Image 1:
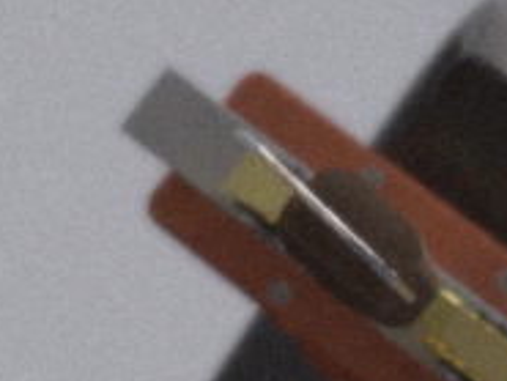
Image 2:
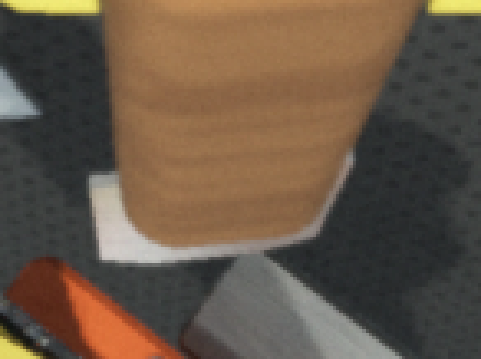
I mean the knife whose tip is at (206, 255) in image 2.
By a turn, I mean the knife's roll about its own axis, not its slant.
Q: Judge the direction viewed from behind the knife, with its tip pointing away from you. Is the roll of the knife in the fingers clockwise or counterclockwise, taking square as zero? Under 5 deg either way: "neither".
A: counterclockwise
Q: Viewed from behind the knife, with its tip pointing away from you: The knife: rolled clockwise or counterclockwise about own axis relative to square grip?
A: counterclockwise
